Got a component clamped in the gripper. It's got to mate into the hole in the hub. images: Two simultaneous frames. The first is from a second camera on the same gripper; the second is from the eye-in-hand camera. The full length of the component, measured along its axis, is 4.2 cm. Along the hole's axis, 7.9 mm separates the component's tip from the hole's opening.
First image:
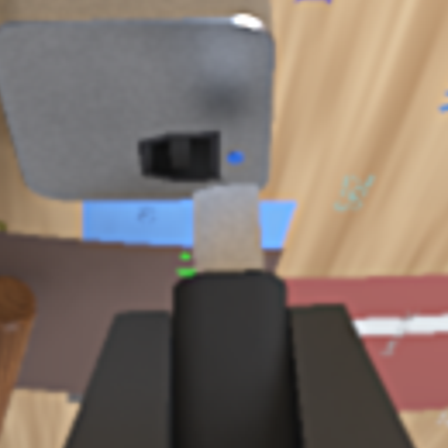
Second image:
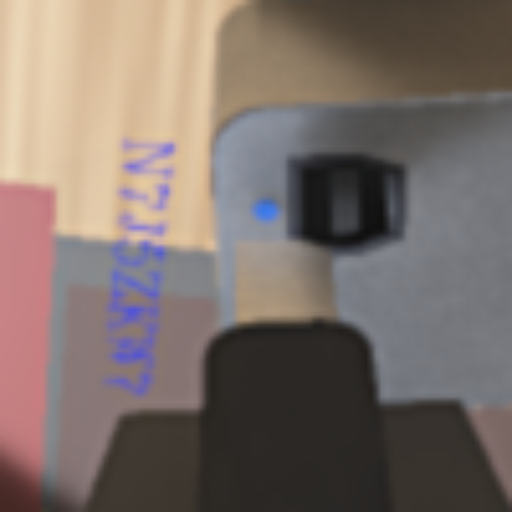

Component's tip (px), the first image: (226, 202)
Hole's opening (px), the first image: (180, 158)
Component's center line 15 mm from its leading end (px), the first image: (230, 316)
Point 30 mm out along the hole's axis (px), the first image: (180, 382)
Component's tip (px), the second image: (284, 278)
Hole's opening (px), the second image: (346, 206)
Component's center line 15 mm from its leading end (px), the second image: (290, 399)
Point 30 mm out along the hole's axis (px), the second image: (375, 446)
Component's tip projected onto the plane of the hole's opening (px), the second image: (282, 224)
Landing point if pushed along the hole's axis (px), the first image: (224, 149)
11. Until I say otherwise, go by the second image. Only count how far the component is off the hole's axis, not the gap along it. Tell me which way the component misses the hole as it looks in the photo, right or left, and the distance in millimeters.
Left, 5 millimeters
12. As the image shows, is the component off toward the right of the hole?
No
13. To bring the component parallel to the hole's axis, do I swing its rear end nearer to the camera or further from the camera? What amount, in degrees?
0°
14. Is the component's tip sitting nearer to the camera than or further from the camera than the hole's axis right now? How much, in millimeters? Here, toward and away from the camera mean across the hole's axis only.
1 mm further
